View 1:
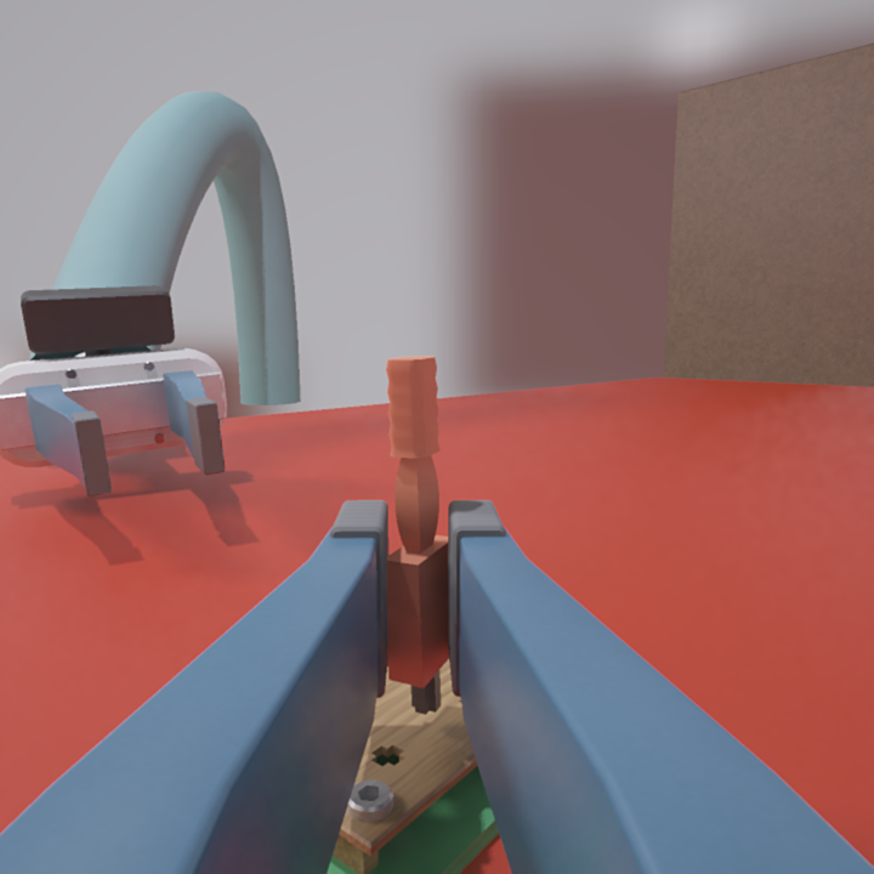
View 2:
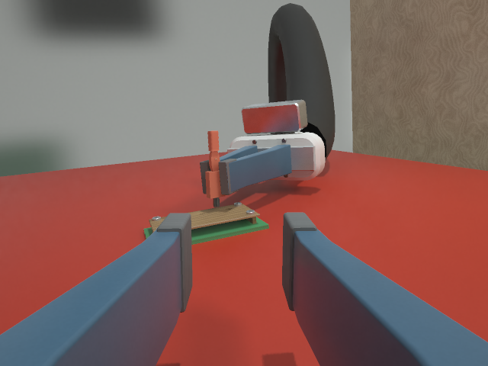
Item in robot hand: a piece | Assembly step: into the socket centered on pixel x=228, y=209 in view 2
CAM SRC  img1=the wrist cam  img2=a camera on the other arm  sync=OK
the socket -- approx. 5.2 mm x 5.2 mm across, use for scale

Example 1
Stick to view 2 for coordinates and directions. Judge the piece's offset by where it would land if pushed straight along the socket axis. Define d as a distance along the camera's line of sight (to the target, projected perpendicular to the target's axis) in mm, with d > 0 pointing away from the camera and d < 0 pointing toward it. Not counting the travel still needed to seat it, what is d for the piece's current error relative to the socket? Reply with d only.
-3
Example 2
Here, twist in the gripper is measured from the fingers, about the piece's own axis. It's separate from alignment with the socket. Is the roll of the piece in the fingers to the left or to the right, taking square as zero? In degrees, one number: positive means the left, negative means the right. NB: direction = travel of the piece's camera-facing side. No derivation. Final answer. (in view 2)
27
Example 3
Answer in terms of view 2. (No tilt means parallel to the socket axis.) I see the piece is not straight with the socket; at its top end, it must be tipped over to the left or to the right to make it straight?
It must be tipped to the left.
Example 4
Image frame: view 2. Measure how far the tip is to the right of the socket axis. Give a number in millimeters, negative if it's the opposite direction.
-10
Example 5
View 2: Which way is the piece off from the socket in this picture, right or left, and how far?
Left, 10 mm
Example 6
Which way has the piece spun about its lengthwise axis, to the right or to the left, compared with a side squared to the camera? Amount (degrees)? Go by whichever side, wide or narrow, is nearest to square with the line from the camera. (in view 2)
Unclear from this view: probably between 35° left and 44° right. A closer look or another angle would help.
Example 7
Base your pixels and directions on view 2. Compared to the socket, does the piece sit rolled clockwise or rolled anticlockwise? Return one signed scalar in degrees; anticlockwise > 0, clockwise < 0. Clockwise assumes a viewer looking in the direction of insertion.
13
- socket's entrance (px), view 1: (387, 755)
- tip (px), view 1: (426, 706)
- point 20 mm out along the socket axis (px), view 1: (386, 639)
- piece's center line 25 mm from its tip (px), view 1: (420, 570)
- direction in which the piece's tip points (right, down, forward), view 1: [0.04, 0.98, 0.18]
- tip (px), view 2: (216, 206)
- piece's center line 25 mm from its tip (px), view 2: (215, 175)
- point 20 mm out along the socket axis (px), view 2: (226, 185)
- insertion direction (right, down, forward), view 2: [0.08, 0.98, 0.19]
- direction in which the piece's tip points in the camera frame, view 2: [0.03, 0.98, 0.18]
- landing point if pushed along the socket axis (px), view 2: (217, 211)
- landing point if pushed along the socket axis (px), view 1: (426, 727)
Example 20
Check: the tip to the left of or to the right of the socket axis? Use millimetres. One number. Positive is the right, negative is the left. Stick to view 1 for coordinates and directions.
7
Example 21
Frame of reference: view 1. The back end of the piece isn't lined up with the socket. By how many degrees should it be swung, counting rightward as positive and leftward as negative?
+2°
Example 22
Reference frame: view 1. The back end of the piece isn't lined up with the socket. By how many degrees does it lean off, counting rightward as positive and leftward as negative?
-2°
